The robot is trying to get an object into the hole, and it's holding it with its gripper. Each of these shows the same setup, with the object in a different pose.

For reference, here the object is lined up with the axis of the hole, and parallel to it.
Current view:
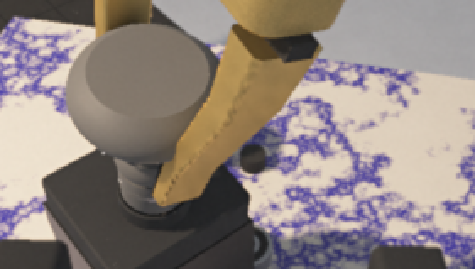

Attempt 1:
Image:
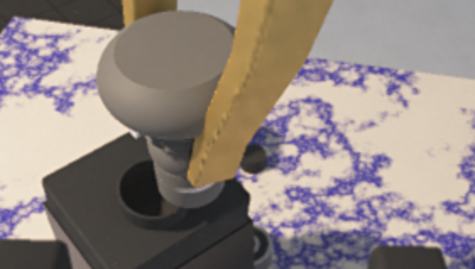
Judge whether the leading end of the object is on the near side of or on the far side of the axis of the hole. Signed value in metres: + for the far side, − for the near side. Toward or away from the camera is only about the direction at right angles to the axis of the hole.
0.000
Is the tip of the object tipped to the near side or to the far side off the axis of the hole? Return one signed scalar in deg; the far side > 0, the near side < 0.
-7
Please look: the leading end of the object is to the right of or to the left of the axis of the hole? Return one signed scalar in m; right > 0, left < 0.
0.016
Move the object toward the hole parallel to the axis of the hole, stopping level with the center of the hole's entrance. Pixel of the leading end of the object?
[191, 186]
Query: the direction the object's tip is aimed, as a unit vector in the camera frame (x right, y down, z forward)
[0.03, 0.57, 0.82]

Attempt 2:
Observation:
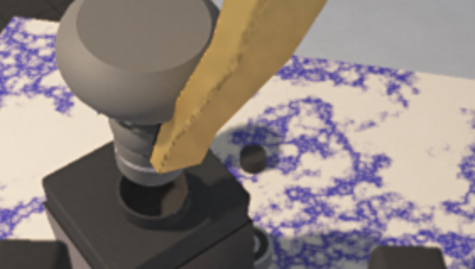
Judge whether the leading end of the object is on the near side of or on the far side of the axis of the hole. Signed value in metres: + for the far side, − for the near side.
0.000
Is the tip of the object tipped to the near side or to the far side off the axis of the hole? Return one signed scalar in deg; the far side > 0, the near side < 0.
0
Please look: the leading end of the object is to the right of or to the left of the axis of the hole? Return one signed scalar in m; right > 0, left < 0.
0.000
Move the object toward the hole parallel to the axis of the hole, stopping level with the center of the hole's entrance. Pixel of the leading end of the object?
[153, 187]
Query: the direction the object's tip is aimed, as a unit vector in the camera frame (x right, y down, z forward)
[-0.07, 0.48, 0.88]

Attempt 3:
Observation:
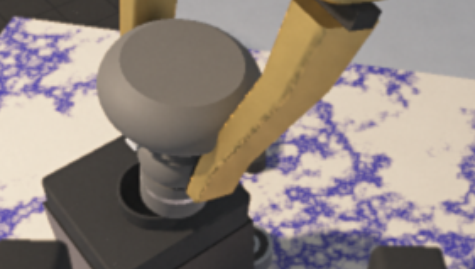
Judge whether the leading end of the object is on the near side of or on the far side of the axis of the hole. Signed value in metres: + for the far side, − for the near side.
-0.006
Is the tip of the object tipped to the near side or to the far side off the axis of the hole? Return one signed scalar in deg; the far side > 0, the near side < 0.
-4
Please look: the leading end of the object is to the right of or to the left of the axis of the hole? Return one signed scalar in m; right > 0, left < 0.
0.009
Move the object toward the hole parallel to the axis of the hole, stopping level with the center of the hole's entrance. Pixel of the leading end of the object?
[174, 199]
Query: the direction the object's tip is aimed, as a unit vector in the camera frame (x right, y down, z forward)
[-0.11, 0.54, 0.83]

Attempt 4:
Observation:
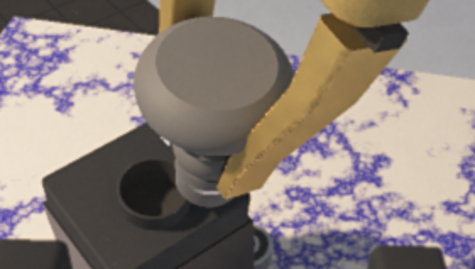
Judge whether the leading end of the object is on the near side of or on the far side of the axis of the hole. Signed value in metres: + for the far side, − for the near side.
0.003
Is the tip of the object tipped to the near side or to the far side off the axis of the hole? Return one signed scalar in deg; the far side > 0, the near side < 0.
0
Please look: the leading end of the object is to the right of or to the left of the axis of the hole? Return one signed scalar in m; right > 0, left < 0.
0.024
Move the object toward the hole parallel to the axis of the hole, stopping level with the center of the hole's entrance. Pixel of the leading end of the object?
[208, 183]
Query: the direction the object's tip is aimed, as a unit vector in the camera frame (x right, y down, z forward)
[-0.07, 0.48, 0.88]

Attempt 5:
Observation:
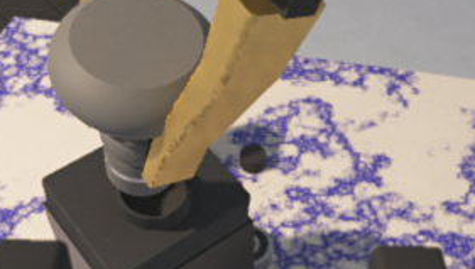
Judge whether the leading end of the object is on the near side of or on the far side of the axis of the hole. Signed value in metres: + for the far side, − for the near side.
-0.002
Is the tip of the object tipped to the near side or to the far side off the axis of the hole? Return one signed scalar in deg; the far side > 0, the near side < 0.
1
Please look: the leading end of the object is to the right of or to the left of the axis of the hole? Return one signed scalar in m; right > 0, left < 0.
-0.004
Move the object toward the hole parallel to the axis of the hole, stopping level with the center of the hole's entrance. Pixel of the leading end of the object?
[143, 192]
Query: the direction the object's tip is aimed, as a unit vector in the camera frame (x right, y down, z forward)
[-0.10, 0.47, 0.88]

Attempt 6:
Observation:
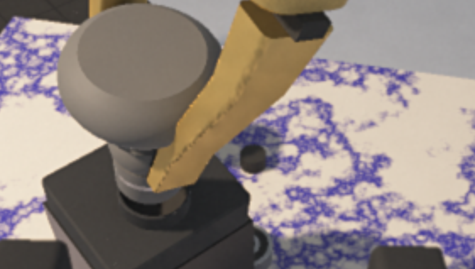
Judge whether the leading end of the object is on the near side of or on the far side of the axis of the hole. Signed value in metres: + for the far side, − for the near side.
-0.002
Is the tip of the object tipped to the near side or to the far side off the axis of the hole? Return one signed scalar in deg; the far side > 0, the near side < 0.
0
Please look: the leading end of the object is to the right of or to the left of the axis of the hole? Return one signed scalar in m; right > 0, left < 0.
-0.001
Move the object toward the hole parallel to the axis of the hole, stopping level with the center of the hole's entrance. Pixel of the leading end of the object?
[151, 190]
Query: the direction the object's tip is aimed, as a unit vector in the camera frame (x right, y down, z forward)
[-0.07, 0.48, 0.88]

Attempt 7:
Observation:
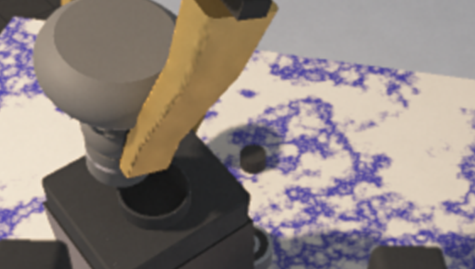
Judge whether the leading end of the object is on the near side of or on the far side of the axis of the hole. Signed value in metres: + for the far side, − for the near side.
0.012
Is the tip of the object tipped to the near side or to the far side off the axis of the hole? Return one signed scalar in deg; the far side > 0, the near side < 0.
0
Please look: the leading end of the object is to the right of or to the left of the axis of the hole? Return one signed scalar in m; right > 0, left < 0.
-0.013
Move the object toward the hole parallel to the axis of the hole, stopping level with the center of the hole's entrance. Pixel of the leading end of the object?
[120, 167]
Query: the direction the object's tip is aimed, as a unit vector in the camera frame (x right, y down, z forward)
[-0.13, 0.48, 0.87]
